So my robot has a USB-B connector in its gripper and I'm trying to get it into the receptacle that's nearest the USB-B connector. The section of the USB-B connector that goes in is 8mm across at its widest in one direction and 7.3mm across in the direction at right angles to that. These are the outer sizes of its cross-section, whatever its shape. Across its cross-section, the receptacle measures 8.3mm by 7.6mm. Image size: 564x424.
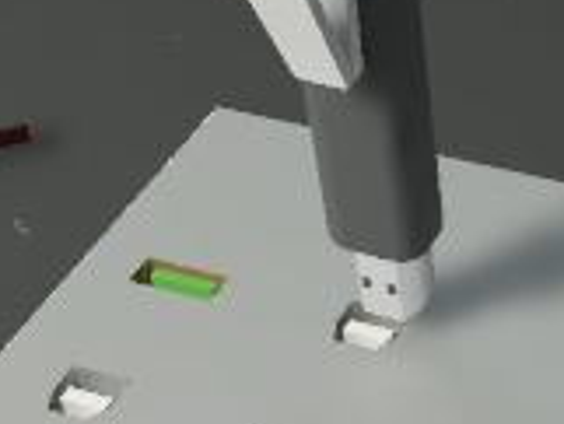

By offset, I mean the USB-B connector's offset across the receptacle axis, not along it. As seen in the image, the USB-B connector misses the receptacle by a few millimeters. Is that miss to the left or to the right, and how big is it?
To the right, 4 mm
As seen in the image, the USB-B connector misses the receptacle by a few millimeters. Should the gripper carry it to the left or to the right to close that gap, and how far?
To the left, 4 mm
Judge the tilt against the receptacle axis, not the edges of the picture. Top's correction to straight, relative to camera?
3° away from the camera.
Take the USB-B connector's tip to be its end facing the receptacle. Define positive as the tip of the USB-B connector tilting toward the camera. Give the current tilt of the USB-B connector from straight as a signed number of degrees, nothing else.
-3
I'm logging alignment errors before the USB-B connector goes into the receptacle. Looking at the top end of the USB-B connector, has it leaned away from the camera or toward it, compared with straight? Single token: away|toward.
toward
